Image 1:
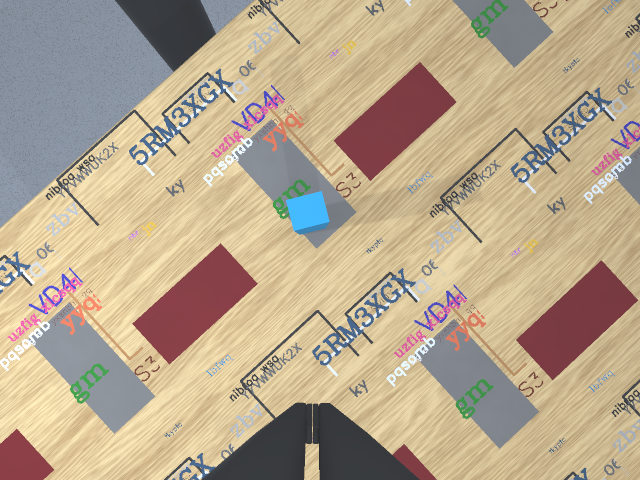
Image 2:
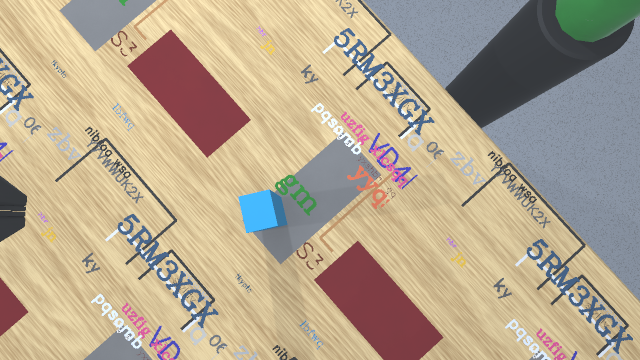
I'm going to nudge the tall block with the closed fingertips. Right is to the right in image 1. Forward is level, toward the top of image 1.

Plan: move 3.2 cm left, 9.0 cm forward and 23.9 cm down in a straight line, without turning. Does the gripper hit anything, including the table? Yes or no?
Yes
